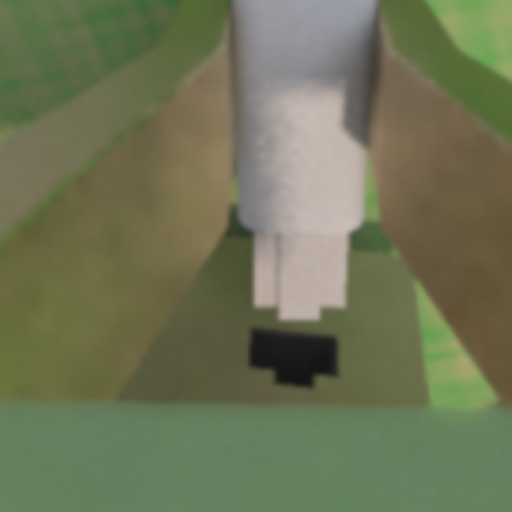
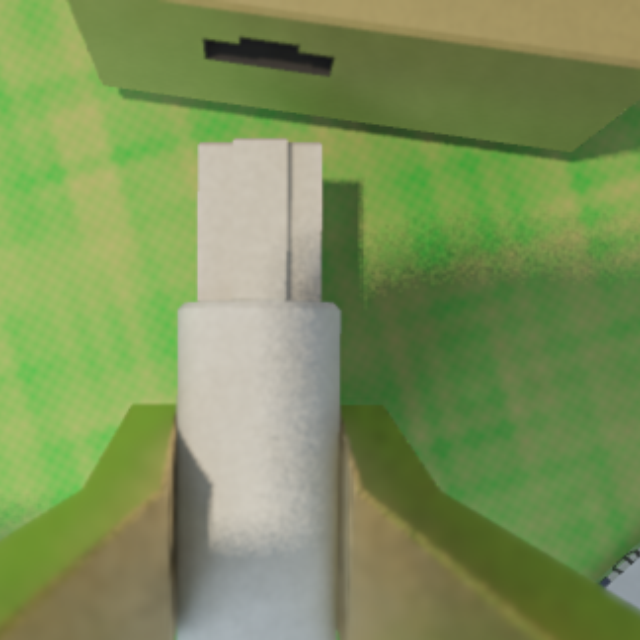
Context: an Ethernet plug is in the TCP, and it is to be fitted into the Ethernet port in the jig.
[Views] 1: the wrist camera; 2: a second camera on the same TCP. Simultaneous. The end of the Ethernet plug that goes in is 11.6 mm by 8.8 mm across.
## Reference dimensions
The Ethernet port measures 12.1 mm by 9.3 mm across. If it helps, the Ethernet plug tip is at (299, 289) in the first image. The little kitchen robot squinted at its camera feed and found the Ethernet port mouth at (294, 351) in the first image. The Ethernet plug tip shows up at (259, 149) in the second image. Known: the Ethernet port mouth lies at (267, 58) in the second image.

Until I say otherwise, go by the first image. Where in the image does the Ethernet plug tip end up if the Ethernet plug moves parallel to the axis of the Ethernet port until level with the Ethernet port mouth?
(291, 327)

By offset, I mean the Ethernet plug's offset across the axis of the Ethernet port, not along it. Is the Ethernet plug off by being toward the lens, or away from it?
Away from the lens, 4.0 mm.

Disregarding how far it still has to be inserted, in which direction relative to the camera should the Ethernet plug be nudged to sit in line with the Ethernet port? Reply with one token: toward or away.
toward

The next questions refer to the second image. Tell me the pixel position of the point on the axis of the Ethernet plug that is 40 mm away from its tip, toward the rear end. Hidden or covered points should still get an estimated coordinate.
(256, 563)

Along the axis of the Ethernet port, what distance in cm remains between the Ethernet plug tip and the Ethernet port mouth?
0.75 cm

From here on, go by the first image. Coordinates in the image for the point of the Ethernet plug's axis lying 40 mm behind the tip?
(303, 38)

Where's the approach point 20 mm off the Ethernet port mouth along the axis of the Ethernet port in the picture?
(318, 243)

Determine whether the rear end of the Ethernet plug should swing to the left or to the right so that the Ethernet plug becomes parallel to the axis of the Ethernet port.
Right

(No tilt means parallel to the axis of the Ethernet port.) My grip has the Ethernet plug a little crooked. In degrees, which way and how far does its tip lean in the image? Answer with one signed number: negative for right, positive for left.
-8°

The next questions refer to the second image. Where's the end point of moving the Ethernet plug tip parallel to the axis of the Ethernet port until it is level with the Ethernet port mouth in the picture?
(271, 70)

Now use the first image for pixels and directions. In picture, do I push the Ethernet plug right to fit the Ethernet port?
Yes

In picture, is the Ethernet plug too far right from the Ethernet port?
No

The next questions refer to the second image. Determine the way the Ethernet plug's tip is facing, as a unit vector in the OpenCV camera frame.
[0.00, -1.00, -0.05]

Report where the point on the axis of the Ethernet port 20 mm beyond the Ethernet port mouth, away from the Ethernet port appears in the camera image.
(236, 273)
